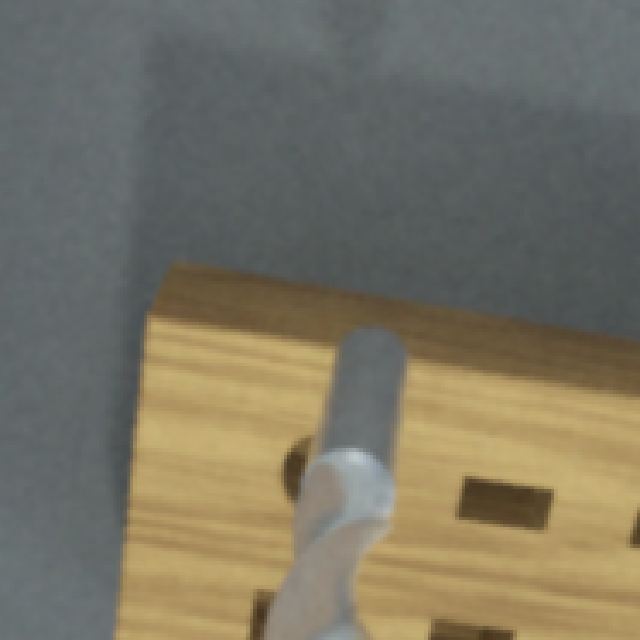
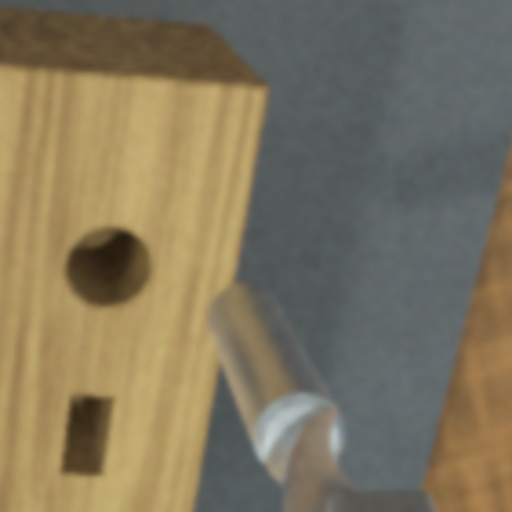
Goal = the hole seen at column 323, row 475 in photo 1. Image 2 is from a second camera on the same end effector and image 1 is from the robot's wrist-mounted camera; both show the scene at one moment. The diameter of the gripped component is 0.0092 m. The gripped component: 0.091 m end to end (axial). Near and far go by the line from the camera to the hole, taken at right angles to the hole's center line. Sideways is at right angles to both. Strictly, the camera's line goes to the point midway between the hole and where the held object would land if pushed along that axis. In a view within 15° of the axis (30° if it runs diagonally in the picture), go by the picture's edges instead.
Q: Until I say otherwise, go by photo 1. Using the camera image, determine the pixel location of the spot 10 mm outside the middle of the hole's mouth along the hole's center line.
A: [324, 501]
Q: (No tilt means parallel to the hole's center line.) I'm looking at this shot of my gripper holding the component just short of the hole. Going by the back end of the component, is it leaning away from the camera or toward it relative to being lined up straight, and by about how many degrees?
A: Away from the camera, 4°
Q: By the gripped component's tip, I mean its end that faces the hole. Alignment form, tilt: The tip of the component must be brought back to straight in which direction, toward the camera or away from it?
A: The tip must be brought back 4° away from the camera.
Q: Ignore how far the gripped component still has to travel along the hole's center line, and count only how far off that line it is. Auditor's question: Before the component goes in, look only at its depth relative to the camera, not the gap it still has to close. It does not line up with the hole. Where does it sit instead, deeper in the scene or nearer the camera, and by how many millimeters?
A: Nearer the camera, 15 mm
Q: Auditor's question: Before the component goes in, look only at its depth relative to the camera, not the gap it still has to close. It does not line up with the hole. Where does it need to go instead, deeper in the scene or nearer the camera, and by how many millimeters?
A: Deeper in the scene, 15 mm
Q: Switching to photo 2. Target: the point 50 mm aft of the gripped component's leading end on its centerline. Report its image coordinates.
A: [318, 475]
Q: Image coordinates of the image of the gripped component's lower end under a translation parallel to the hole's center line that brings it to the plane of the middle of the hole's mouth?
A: [233, 298]
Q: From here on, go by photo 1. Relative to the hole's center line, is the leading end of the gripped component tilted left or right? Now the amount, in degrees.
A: right, 6°
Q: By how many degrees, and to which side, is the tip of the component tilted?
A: 6° to the right
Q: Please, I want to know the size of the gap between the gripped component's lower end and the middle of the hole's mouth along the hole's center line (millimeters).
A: 6 mm
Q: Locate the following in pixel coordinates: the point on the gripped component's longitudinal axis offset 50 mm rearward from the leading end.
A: [339, 538]
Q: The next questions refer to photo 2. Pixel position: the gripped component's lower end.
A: [242, 315]
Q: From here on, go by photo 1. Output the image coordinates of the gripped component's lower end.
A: [371, 362]
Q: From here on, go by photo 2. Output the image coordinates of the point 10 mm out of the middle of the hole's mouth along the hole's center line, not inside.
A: [120, 298]
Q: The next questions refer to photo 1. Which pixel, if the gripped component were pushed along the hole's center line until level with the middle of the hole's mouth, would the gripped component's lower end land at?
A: [369, 351]
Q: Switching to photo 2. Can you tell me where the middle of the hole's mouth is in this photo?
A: [109, 268]
